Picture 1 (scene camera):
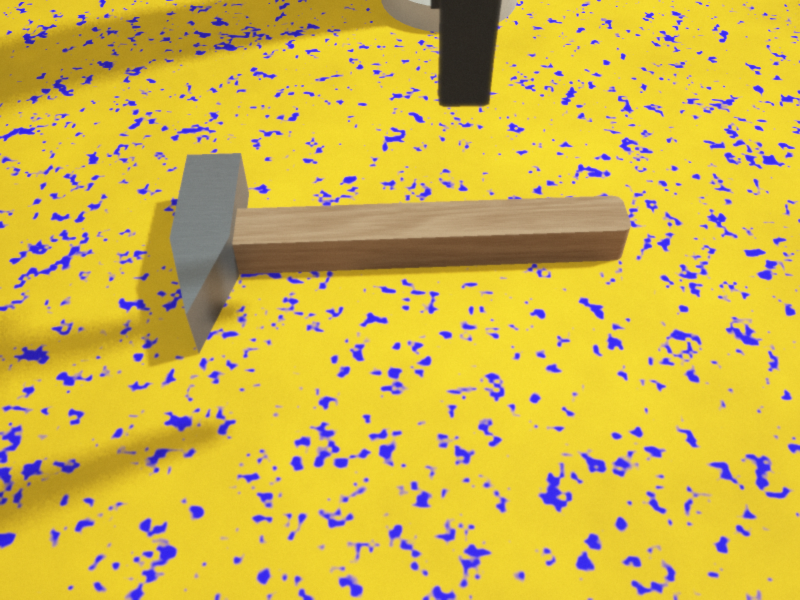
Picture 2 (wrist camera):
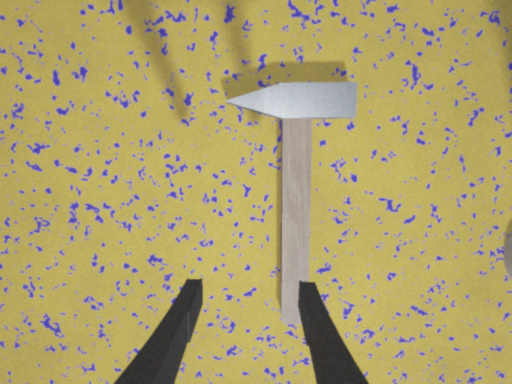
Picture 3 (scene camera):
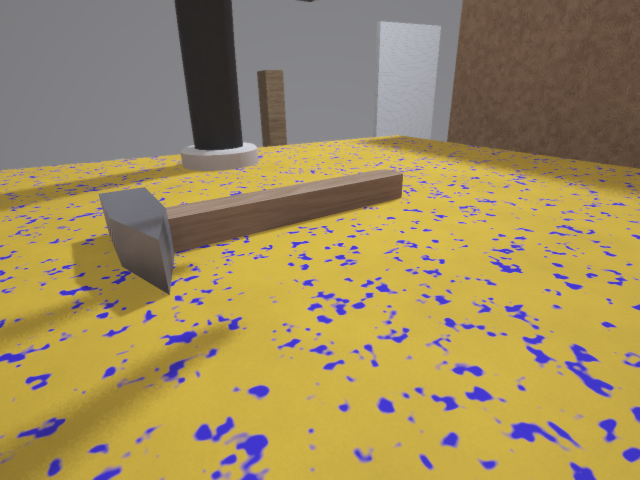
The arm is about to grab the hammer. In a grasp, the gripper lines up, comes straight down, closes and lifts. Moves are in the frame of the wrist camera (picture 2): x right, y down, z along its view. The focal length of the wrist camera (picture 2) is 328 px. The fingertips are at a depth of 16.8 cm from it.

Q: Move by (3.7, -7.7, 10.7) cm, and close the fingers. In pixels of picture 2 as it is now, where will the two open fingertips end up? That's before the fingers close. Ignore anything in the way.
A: (267, 161) and (325, 162)

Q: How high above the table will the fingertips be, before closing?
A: 0.7 cm

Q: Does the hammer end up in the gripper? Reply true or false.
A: true
